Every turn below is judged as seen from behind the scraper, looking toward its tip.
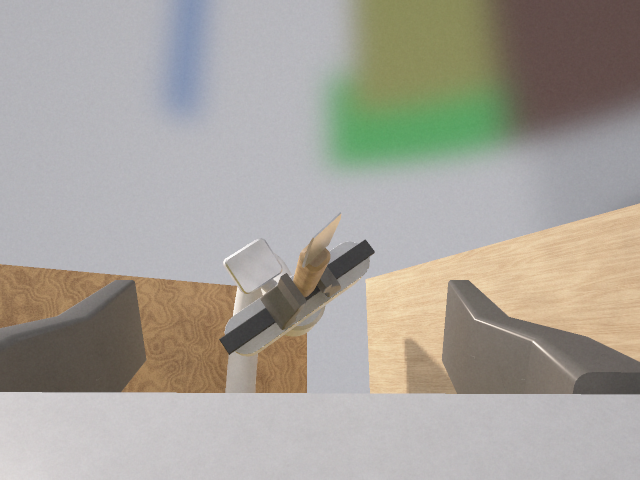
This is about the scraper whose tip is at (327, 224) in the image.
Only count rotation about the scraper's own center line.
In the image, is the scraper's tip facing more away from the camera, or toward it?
Toward

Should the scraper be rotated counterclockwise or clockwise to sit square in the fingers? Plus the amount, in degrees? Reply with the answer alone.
9° counterclockwise

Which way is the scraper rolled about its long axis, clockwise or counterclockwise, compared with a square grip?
Clockwise
